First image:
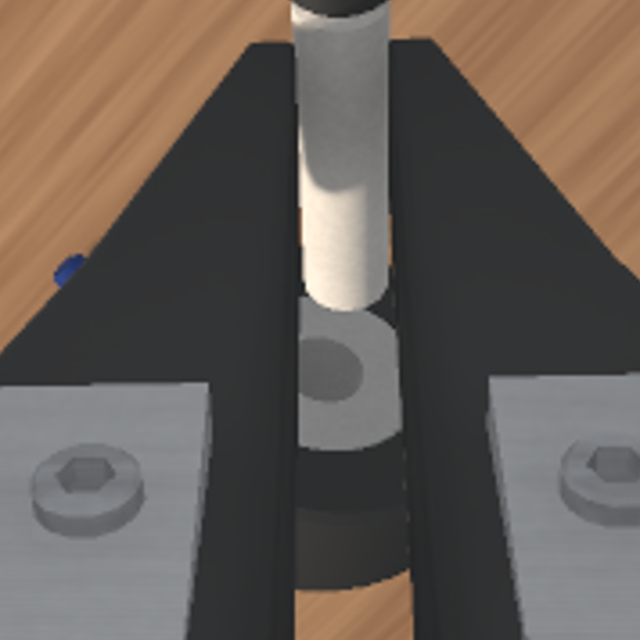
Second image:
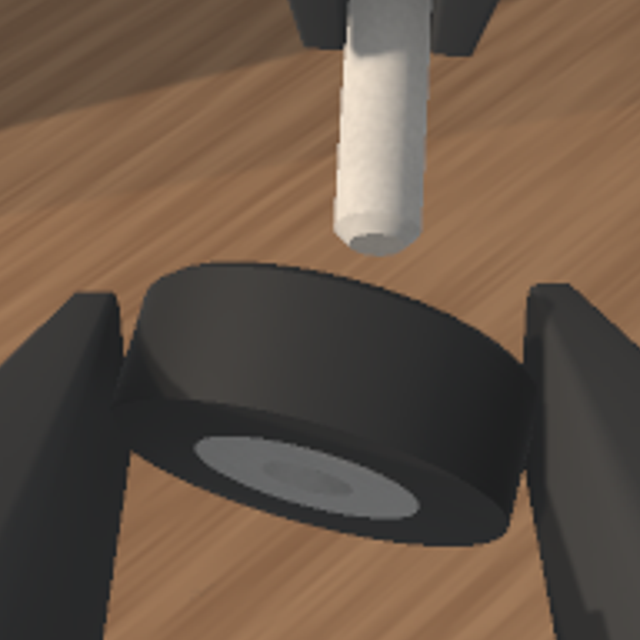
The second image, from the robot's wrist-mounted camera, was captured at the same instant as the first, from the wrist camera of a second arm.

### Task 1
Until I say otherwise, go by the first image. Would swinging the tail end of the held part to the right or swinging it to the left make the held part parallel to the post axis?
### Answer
right
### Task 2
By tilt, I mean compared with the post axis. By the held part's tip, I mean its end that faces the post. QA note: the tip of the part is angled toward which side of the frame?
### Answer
Right
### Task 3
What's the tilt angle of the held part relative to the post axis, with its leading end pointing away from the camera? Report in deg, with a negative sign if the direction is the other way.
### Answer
0
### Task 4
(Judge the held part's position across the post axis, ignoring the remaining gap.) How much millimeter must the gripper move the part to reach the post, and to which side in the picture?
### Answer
2.4 mm to the right
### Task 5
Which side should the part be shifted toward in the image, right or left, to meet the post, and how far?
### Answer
Right, 2.4 mm
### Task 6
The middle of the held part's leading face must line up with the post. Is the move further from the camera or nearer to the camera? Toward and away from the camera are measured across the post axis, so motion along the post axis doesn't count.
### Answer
further
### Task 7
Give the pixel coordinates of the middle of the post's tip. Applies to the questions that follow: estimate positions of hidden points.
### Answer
(346,289)
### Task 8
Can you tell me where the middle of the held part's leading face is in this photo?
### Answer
(323,369)
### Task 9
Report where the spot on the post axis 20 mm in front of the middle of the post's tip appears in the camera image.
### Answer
(349,424)
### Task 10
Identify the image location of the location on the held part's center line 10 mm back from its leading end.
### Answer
(305,432)
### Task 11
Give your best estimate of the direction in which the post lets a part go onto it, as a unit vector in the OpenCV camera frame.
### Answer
[-0.03, -0.70, -0.71]
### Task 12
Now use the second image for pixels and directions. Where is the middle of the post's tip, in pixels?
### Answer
(376,245)
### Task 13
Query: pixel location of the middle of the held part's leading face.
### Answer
(342,349)
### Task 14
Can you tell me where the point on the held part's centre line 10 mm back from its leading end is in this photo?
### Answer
(312,459)
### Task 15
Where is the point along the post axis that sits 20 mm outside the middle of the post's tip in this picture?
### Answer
(364,466)
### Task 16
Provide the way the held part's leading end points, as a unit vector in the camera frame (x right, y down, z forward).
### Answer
[0.26, -0.94, 0.22]
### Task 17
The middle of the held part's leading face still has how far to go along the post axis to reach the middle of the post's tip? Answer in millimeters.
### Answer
10.1 mm
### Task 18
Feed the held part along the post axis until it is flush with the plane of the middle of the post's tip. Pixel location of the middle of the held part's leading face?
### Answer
(349,238)
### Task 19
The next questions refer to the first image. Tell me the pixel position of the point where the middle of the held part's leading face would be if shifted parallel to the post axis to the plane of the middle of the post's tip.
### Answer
(320,298)
